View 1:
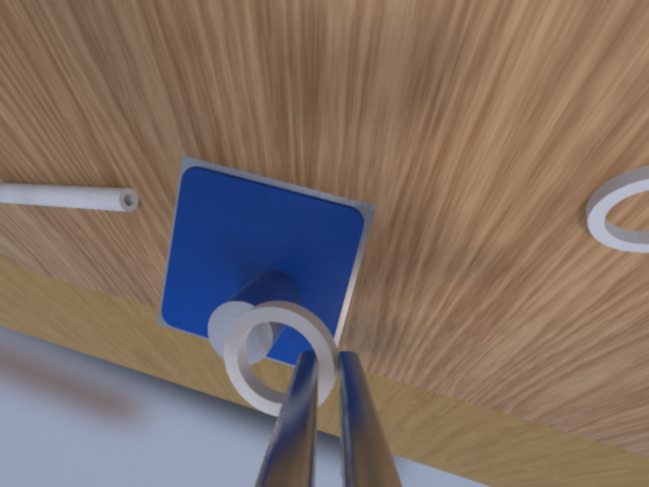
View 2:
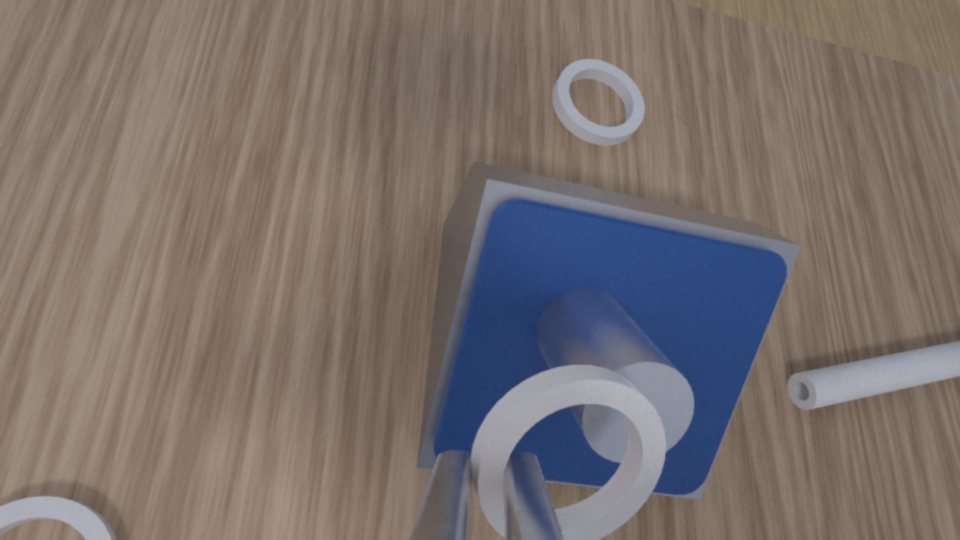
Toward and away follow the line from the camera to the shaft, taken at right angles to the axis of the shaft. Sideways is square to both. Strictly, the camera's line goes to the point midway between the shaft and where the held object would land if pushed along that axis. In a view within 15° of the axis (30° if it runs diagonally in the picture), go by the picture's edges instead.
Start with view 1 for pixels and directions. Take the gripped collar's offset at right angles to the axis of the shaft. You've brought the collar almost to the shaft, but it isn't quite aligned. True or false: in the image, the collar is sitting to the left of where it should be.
False
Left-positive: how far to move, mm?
16.7 mm
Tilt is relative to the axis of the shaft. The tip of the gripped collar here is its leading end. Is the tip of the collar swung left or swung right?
It's swung right.
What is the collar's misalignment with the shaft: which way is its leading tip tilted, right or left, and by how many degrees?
Right, 5 degrees
